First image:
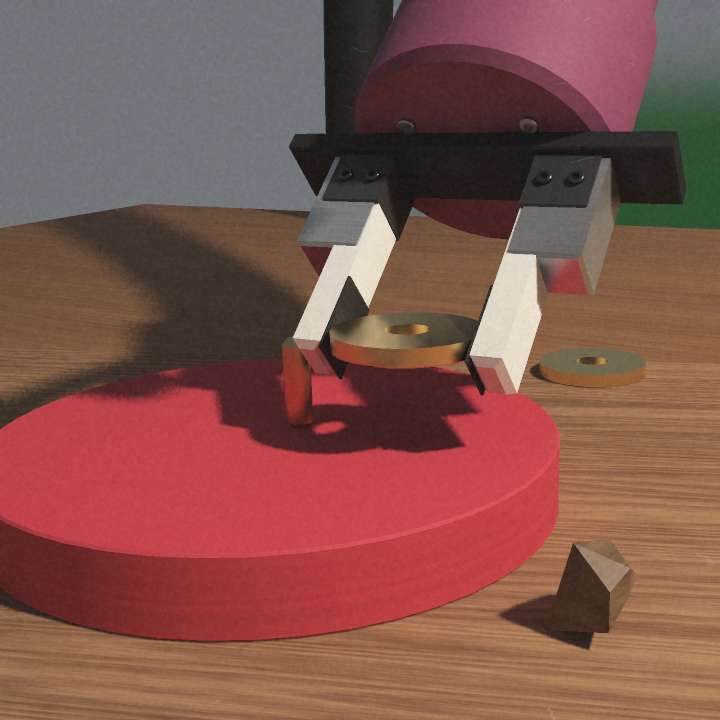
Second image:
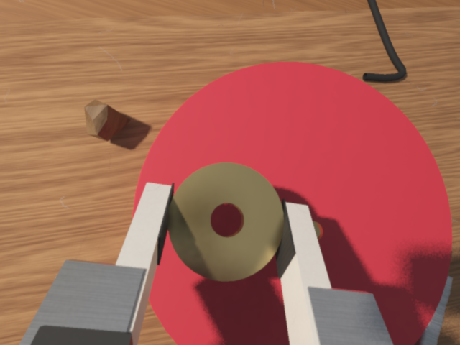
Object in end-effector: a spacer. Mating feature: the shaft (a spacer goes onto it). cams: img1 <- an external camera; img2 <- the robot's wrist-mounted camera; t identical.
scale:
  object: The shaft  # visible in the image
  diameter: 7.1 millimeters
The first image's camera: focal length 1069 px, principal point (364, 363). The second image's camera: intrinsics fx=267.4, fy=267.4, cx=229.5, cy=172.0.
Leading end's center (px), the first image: (408, 348)
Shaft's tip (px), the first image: (295, 337)
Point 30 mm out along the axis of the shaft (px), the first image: (288, 219)
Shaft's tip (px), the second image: (315, 231)
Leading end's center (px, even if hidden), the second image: (225, 219)
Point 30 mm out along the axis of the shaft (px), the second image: (371, 241)
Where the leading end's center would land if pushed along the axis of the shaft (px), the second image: (225, 219)
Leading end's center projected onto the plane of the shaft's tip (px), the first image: (408, 348)

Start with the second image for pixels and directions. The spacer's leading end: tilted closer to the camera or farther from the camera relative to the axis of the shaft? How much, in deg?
0°

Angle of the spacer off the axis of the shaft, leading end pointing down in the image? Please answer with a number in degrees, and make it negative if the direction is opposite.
0

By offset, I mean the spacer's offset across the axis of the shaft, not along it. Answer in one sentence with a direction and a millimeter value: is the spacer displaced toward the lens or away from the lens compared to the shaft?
It is displaced 31.8 mm toward the lens.

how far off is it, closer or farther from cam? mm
closer, 31.8 mm

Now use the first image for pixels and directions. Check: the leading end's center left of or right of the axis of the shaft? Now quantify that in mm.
27.7 mm right
